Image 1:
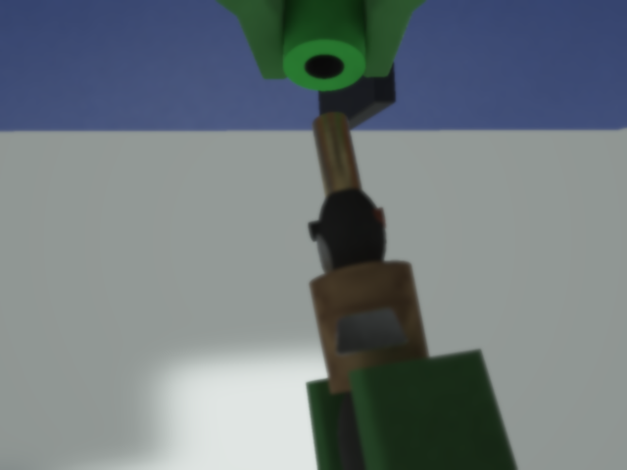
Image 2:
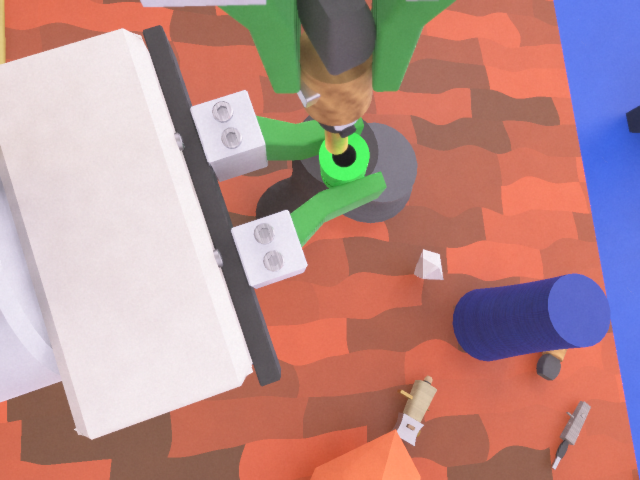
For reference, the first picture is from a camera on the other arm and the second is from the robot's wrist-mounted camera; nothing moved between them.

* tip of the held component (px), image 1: (329, 121)
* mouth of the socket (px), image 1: (324, 67)
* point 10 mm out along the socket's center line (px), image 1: (324, 117)
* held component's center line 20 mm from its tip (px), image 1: (352, 236)
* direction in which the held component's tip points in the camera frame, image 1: [-0.17, -0.95, 0.27]
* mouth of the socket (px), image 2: (344, 155)
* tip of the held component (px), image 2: (336, 144)
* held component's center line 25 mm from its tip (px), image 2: (336, 96)
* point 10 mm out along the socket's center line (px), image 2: (344, 146)
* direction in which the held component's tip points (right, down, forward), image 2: [0.04, 0.25, 0.97]
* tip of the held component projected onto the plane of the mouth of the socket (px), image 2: (336, 154)
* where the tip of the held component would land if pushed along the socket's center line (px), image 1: (329, 59)

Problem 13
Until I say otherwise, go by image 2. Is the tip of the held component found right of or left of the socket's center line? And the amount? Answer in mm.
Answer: 2.3 mm left

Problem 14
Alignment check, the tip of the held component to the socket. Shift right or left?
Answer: right

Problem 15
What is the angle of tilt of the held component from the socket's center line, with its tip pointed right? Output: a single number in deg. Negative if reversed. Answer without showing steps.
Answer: 0

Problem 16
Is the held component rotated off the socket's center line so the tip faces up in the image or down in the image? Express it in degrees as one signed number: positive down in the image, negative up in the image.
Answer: +10

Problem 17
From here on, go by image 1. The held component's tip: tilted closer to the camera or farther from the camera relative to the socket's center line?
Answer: closer

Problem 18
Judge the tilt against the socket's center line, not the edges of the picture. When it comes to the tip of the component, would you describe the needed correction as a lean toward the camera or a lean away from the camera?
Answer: Away

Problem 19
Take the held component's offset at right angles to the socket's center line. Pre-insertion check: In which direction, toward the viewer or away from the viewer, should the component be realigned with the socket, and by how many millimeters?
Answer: Away from the viewer, 2.1 mm
